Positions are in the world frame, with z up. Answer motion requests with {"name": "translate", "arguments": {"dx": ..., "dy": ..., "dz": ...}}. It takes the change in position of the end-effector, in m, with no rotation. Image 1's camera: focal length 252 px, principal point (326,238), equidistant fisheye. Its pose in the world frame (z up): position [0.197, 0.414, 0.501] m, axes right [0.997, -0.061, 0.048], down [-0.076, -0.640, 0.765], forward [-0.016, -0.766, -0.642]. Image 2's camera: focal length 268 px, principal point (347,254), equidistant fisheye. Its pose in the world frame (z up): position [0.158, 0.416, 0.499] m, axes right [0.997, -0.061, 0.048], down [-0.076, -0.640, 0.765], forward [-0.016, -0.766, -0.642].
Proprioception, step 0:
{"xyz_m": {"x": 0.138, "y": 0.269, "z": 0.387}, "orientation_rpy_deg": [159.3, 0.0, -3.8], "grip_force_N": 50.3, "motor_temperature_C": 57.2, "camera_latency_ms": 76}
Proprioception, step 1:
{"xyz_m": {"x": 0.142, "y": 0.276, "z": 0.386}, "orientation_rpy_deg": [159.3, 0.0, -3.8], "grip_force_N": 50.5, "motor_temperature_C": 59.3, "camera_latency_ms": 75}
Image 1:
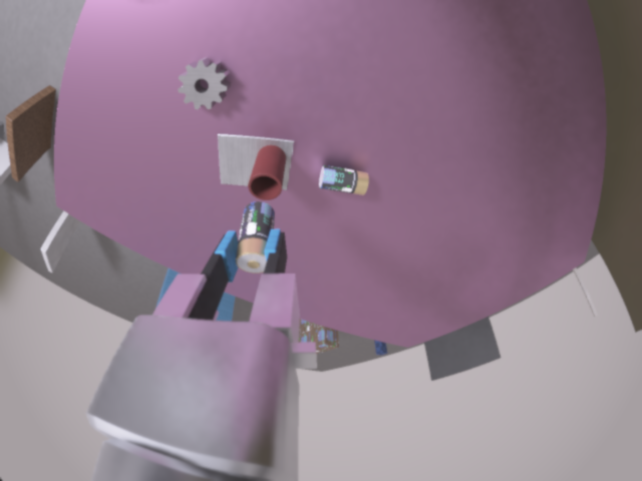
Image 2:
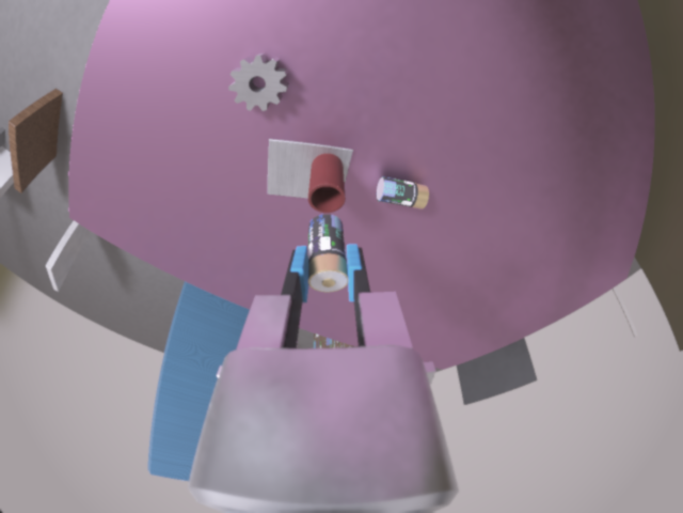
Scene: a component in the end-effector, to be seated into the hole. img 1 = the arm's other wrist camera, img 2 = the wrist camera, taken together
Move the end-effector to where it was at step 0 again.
{"name": "translate", "arguments": {"dx": -0.004, "dy": -0.007, "dz": 0.001}}
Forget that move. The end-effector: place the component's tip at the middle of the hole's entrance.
{"name": "translate", "arguments": {"dx": 0.000, "dy": 0.000, "dz": -0.033}}
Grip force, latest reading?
50.5 N
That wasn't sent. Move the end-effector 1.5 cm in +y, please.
{"name": "translate", "arguments": {"dx": 0.000, "dy": 0.015, "dz": 0.000}}
